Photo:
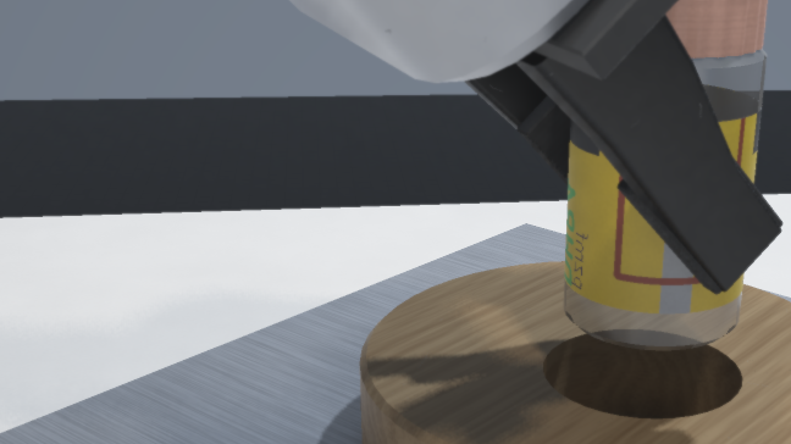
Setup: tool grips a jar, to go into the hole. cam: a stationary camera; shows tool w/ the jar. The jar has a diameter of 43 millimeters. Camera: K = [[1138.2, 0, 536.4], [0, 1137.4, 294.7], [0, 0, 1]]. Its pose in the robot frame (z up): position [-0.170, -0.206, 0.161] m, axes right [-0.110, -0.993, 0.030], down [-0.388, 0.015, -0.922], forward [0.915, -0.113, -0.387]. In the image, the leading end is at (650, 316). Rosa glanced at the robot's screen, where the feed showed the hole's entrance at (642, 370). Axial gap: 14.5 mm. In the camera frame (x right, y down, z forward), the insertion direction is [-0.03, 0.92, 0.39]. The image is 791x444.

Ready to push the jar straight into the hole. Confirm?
Yes. It's lined up and straight, so slide it straight in.
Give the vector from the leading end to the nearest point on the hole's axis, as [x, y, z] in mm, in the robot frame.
[-0.5, 1.2, 0.0]
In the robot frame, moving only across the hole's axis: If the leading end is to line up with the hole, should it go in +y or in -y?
+y
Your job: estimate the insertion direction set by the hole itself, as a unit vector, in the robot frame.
[0.00, 0.00, -1.00]
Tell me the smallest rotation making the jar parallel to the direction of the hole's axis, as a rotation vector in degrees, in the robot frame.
[0, 0, 0]
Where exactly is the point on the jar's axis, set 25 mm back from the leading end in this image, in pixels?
(657, 219)
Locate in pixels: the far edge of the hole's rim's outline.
(645, 329)
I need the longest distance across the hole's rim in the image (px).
200
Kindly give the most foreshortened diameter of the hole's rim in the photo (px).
88
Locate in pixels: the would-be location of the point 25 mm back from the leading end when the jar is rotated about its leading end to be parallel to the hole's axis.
(657, 220)
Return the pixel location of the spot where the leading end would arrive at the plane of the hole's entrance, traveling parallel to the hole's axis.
(646, 369)
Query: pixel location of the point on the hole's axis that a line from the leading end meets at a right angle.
(646, 317)
